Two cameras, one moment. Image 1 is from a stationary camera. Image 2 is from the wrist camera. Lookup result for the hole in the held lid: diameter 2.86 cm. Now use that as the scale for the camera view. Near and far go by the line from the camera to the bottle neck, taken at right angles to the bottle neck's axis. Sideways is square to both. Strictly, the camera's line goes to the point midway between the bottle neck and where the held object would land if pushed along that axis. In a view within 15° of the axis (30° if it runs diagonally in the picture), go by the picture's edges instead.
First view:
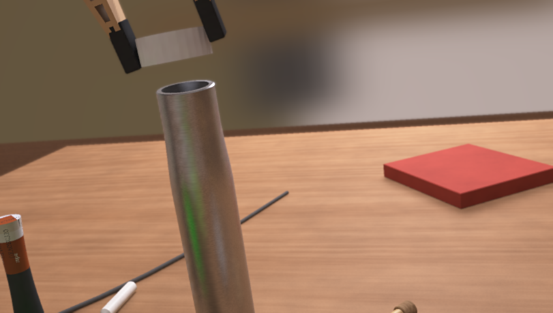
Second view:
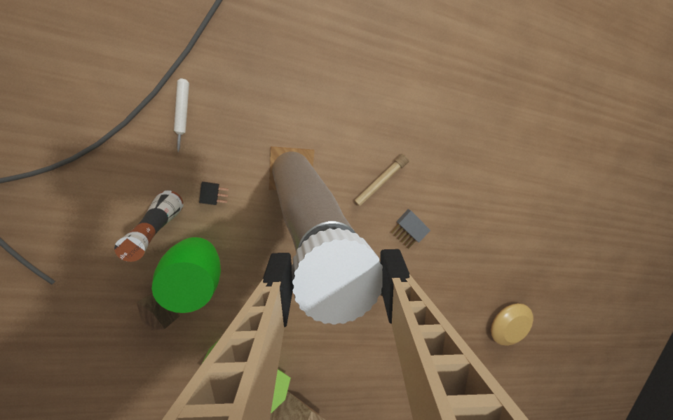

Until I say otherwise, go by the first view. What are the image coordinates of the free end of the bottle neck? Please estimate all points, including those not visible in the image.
x=185, y=86
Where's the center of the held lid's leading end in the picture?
x=177, y=60
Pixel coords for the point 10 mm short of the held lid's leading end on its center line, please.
x=172, y=38
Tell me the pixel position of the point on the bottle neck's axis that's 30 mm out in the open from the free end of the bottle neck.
x=173, y=22
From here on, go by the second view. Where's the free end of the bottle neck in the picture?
x=329, y=251
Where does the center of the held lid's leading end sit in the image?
x=333, y=268
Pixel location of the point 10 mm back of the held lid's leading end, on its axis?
x=338, y=279
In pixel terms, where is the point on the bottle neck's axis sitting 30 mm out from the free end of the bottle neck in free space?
x=348, y=292
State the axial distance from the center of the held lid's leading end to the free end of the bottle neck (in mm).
13
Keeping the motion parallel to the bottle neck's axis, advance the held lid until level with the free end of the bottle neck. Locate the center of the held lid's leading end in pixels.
x=326, y=252
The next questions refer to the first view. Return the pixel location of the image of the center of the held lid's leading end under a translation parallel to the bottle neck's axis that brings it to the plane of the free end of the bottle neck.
x=182, y=87
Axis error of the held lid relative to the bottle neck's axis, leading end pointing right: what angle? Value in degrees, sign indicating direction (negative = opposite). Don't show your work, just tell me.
+2
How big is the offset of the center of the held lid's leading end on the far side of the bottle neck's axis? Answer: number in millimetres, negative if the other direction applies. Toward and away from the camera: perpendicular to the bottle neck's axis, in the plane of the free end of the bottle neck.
0
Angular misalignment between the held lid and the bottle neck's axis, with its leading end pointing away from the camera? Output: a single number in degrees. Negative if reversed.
-8
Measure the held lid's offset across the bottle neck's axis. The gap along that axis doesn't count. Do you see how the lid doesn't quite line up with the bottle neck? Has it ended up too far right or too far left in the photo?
It's ended up too far left.
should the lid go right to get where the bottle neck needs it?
yes
